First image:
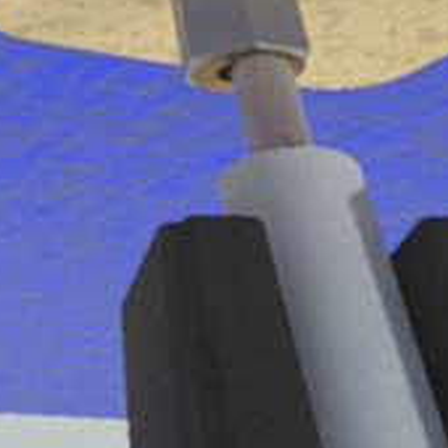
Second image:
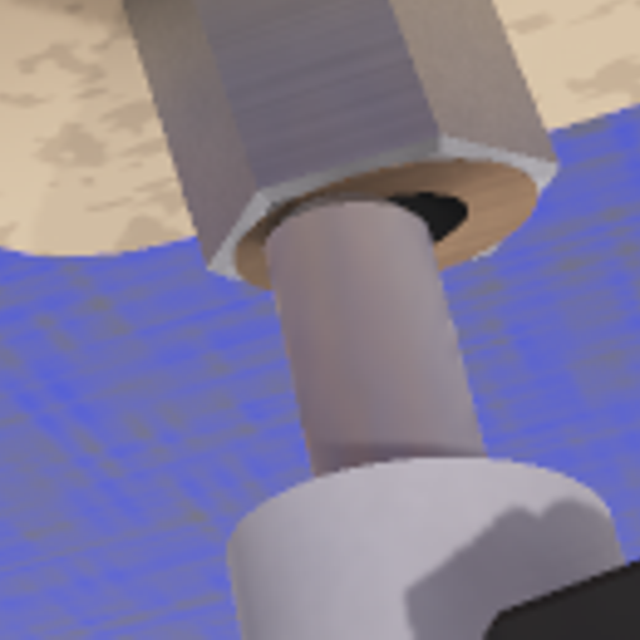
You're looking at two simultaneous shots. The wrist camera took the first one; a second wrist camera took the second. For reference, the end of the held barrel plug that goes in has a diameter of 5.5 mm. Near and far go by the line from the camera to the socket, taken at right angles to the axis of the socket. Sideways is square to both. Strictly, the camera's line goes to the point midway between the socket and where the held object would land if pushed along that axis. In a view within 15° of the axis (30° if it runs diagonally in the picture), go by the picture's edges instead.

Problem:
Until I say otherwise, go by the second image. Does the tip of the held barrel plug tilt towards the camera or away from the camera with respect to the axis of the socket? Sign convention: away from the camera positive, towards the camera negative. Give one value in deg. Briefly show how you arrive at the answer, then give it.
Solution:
If it were straight, the held barrel plug would be seen about 69° from end-on
It's seen about 62° from end-on
Its rear end leans 69 - 62 = 7° towards the camera, so its tip points away from the camera
Answer: 7
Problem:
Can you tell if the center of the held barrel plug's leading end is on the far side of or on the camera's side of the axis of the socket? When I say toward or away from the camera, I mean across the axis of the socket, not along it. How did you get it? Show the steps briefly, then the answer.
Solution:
The second image: tip at [341, 221], socket at [384, 228]
The first image: tip at [258, 63], socket at [247, 71]
Let g be the gap along the axis, d the offset away from the second image's camera, and s the offset to the right in the second image
s ≈ -1.3 mm
In the second image it looks -0.6 mm out along the axis: 0.94 g + 0.35 d = -0.6
In the first image it looks 1.2 mm across the axis (right is positive): -0.72 d + 0.7 s = 1.2
Solving: g = 0.5 mm, d = -2.9 mm
Answer: Camera's side
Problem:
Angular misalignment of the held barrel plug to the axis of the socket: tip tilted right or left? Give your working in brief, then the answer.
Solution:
Tip at [341, 221]
10 mm back along its center line: [409, 511]
If it were straight, that would be at [446, 519]
The difference has a component of 31.6 px left
At about 31.97 px/mm, that's 31.6 / 31.97 = 1.0 mm
Its rear end leans asin(1.0 / 10) = 6° that way, so its tip points right
Answer: Right
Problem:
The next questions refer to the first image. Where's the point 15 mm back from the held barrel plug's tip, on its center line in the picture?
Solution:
[301, 228]
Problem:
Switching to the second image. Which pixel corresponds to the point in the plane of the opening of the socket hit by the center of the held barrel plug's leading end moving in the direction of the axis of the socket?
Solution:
[336, 208]
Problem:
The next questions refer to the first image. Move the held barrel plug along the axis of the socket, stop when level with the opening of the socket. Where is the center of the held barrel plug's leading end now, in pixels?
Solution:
[257, 58]
